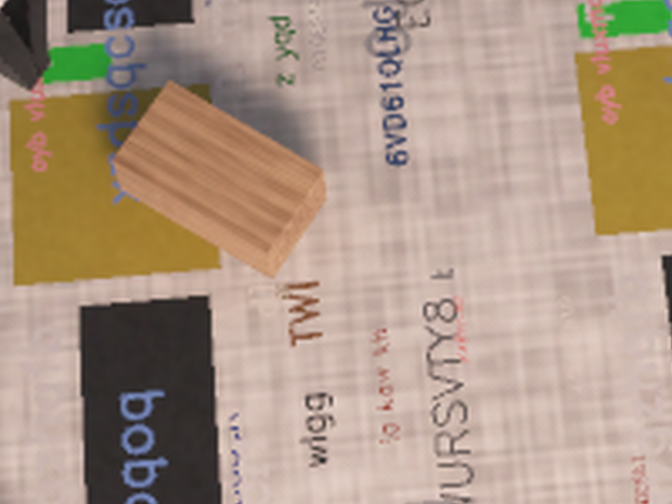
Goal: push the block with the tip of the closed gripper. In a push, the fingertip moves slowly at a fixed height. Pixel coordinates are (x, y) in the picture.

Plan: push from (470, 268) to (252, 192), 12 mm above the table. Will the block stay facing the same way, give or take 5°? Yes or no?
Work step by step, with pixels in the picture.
In the picture, it goes mostly left.
The center of mass is at (220, 179).
The push's line passes through the center of mass.
Pushing left, through the center of mass, slides it with almost no turn.
Answer: Yes
